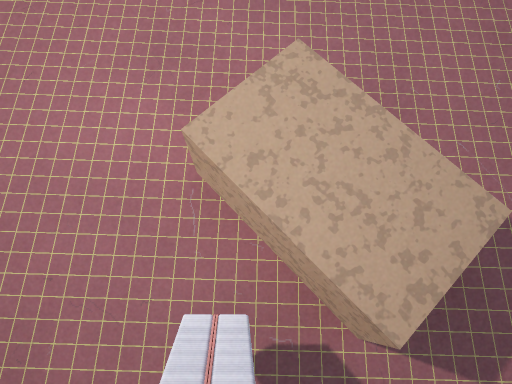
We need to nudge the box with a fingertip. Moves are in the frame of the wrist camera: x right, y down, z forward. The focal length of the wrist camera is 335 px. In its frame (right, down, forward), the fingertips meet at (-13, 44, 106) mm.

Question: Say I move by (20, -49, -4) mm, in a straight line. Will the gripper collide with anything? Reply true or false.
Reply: true
